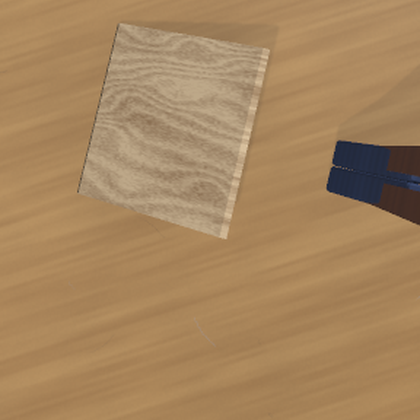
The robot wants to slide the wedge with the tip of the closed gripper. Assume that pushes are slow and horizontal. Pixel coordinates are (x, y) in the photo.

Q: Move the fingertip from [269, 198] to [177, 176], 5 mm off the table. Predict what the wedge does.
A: It slides, and turns clockwise by about 20° (seen from above).
